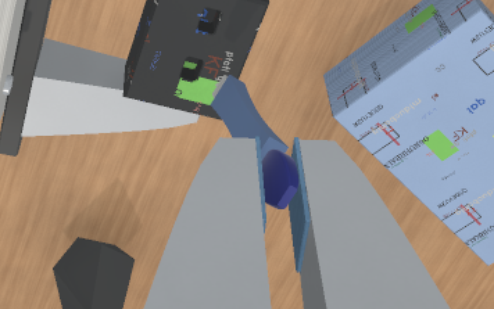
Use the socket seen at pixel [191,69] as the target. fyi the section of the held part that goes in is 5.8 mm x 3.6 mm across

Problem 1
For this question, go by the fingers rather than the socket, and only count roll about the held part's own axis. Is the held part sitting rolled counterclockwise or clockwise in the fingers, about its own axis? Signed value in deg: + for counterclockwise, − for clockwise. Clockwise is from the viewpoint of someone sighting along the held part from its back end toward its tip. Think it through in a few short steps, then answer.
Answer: Across its tip, its midline runs from (218, 93) to (227, 78)
Square in the fingers, that would run from (222, 94) to (223, 77)
So it's rolled about 30° clockwise
Answer: -30
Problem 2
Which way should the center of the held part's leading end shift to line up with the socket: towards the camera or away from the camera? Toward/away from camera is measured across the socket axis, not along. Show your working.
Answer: Tip at (222, 86), socket at (191, 69)
Gap along the axis ≈ 10.4 mm
Pushed straight in, it lands at (219, 63)
Its miss has a component of 3.0 px towards the camera
Scale that way ≈ 3.38 px/mm
Offset = 3.0 / 3.38 = 0.9 mm
Answer: away
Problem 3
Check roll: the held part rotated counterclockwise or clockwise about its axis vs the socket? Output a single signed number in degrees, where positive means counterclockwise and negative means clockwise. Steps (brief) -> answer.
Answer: Across its tip, its midline runs from (218, 93) to (227, 78)
Matched to the socket, that would run from (220, 94) to (225, 78)
So it's rolled about 16° clockwise
Answer: -16
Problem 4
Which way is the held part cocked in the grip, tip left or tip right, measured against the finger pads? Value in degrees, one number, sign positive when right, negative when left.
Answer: -7
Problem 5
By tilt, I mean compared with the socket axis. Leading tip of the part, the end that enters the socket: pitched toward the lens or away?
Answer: Away
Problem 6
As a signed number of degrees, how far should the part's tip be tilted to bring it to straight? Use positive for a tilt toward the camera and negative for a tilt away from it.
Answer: +15°
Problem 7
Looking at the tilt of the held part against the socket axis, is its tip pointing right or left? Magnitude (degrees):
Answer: 7° left
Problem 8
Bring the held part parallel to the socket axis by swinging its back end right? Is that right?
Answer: no
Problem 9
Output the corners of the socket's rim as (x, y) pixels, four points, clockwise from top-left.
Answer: (187, 56), (203, 61), (195, 82), (179, 78)
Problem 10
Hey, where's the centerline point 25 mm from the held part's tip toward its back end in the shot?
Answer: (243, 121)
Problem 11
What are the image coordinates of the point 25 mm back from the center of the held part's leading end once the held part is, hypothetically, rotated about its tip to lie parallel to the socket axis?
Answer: (232, 151)
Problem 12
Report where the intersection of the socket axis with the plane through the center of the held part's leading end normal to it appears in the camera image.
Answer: (193, 92)
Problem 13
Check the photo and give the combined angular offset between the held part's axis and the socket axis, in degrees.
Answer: 17
